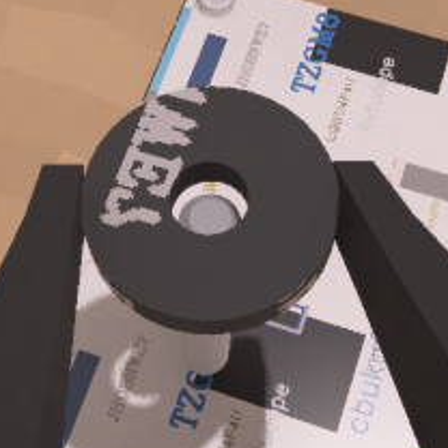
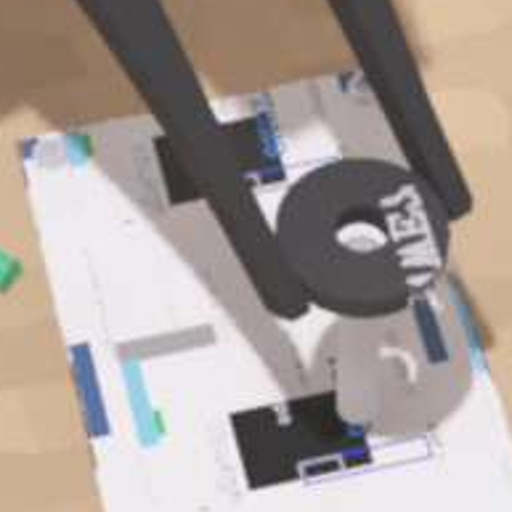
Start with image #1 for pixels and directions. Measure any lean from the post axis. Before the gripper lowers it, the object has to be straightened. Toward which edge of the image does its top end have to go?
Right
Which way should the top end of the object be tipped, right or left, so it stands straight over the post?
It should be tipped right.
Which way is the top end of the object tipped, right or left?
It's tipped left.
